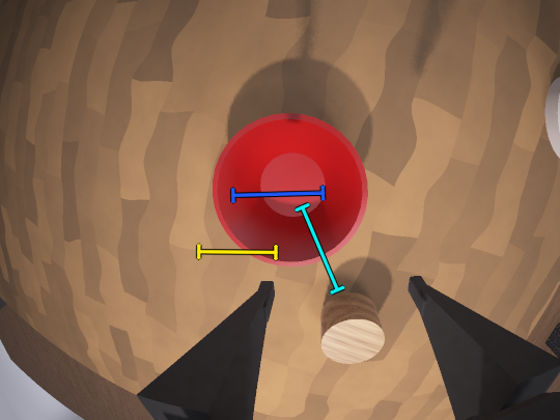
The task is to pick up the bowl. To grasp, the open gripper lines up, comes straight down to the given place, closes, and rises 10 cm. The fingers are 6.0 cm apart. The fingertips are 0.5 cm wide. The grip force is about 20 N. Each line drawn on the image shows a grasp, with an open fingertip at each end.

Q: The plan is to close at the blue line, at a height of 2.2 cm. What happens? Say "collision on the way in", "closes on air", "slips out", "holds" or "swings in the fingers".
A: collision on the way in
